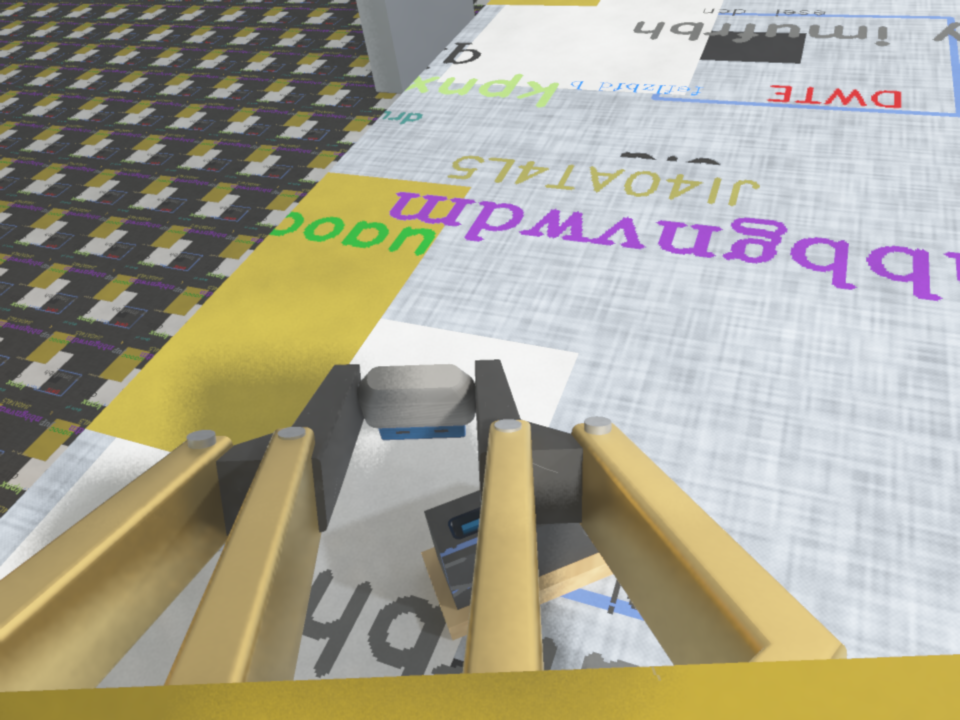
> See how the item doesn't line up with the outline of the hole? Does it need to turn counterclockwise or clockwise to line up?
counterclockwise
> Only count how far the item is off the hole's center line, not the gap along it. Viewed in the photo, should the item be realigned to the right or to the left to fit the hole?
Right
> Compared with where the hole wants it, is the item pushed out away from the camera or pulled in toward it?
Pushed out
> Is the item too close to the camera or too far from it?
Too far
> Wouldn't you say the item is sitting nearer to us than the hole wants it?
No
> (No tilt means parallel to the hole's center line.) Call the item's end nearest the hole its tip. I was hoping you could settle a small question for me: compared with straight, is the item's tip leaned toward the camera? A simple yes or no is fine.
No
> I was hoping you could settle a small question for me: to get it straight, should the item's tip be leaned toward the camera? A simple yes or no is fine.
Yes
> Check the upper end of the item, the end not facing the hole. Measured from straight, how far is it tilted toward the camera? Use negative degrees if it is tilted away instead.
18°
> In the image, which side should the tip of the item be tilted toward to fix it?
Right
